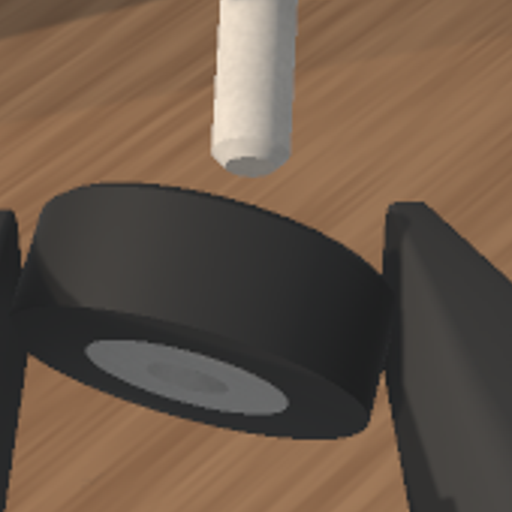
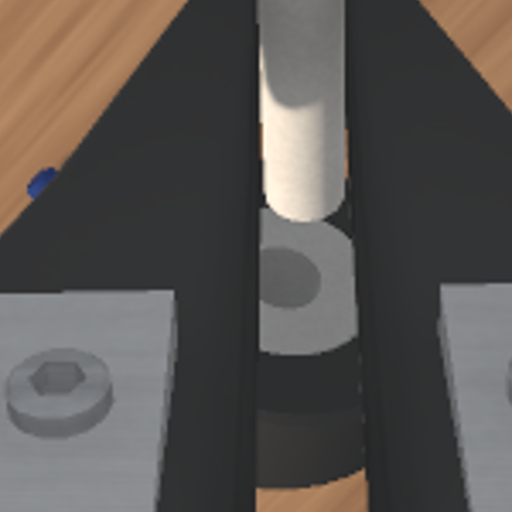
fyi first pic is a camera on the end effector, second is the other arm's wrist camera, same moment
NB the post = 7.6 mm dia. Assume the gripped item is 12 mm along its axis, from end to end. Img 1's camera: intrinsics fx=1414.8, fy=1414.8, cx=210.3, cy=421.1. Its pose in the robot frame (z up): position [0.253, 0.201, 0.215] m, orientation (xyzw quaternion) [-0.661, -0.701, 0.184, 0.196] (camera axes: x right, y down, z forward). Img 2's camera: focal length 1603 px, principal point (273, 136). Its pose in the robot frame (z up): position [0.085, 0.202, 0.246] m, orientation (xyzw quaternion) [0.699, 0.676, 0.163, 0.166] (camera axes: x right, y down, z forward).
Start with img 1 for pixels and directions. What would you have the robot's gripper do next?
Swing the gripped item's tail end 12° right, pivoting on its leading end. Shift the gripped item 2.4 mm right and 1.0 mm away from the camera. Then push it straight on.
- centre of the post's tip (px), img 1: (250, 167)
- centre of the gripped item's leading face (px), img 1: (219, 261)
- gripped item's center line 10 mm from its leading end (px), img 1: (191, 360)
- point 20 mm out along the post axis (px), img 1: (239, 367)
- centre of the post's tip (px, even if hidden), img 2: (305, 201)
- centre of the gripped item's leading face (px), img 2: (282, 277)
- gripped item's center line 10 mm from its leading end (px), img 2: (265, 337)
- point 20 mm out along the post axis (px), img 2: (308, 329)
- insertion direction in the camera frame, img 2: [-0.03, -0.70, -0.71]
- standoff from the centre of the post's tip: 10.1 mm
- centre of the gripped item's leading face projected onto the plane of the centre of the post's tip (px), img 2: (280, 209)
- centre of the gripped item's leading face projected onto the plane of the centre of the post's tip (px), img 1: (225, 161)
